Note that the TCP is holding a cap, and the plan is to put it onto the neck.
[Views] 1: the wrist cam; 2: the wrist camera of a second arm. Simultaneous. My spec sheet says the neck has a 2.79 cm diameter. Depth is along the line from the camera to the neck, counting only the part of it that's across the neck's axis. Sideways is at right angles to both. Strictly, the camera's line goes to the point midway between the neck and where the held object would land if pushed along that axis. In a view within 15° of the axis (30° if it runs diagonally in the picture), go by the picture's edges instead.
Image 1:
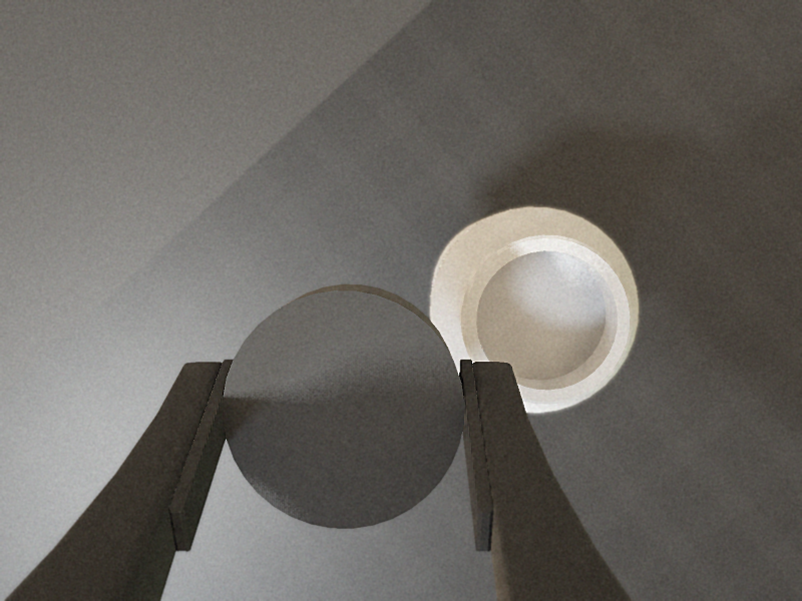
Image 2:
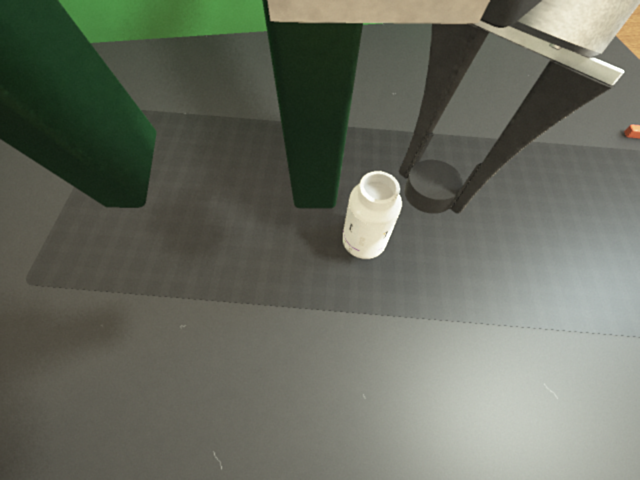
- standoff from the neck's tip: 13.6 mm
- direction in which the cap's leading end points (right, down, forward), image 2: [0.00, 0.52, 0.85]
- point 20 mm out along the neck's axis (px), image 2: (385, 167)
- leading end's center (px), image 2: (429, 193)
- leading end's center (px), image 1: (350, 390)
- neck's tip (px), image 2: (379, 186)
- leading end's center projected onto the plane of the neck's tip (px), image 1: (359, 374)
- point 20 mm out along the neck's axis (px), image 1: (566, 336)
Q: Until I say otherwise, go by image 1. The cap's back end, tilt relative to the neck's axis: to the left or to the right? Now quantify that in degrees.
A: right, 2.7°
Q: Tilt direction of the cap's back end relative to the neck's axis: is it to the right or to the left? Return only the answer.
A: right
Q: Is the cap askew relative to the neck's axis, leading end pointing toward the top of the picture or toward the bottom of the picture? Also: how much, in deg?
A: up, 0.2°
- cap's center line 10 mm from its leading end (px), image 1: (345, 404)
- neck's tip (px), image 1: (546, 320)
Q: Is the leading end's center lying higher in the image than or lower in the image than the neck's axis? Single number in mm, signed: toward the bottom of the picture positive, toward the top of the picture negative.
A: +9.1
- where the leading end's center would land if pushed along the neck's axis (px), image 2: (423, 205)
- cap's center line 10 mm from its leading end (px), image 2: (433, 183)
